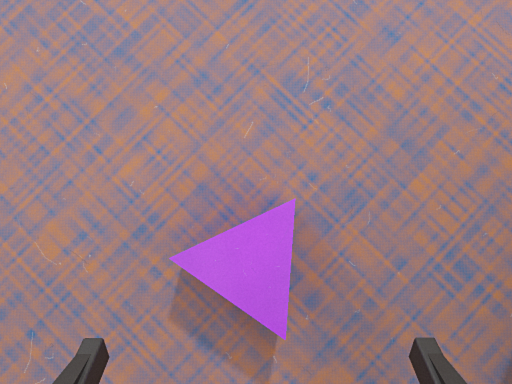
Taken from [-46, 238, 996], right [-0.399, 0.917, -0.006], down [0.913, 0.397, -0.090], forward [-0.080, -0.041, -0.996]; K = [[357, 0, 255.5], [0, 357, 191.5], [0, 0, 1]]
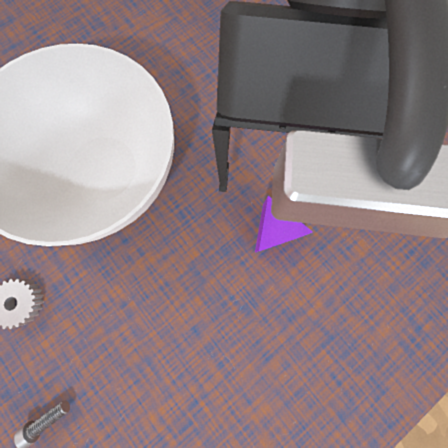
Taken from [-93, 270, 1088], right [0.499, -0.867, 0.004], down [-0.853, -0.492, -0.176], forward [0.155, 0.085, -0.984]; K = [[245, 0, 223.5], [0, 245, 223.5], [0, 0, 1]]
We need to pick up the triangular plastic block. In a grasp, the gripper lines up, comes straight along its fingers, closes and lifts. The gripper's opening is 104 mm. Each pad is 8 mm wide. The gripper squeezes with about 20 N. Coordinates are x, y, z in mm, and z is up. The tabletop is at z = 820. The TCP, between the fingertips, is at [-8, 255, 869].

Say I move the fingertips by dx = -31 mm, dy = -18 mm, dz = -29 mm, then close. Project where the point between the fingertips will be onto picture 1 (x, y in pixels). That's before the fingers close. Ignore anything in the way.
[248, 239]

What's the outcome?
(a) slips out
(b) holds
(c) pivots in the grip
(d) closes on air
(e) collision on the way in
b

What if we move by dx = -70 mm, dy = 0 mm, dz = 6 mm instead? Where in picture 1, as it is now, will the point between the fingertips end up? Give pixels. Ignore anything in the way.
[340, 158]

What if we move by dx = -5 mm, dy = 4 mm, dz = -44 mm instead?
[270, 307]

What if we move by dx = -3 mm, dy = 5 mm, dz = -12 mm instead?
[273, 332]
